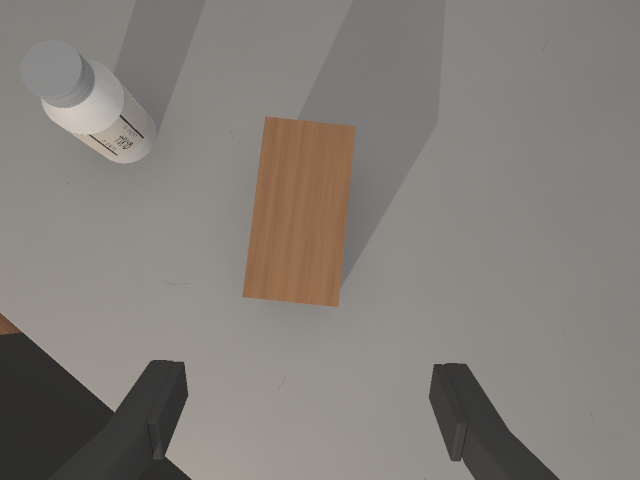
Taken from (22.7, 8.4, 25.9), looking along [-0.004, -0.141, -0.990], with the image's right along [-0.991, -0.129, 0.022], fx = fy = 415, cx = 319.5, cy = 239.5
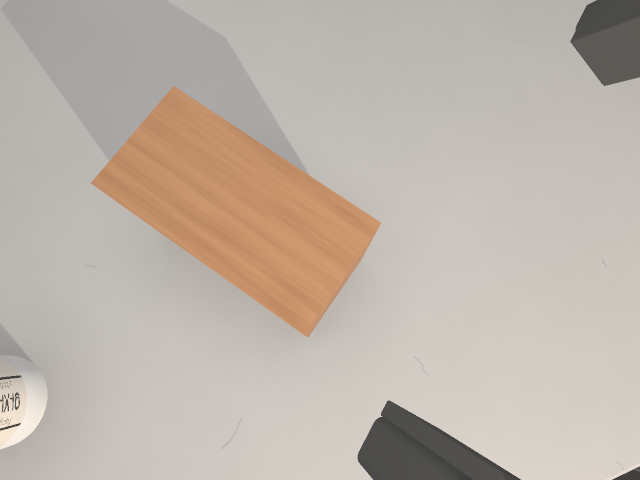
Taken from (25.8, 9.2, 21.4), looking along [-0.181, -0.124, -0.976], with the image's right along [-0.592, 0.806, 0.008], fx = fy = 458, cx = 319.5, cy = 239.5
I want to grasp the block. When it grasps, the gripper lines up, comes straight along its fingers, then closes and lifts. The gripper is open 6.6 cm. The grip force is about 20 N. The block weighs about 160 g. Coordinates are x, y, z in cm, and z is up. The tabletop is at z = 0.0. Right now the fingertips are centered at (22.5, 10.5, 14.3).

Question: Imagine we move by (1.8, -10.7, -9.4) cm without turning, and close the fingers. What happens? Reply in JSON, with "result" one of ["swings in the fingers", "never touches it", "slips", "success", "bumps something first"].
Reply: {"result": "success"}

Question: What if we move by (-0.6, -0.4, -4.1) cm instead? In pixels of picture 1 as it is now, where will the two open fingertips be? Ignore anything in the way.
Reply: (237, 347) and (416, 349)

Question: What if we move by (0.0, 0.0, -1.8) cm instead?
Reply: (203, 367) and (413, 369)

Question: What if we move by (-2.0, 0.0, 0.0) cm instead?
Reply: (259, 387) and (502, 389)

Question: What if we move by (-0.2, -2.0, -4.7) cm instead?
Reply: (236, 301) and (405, 303)
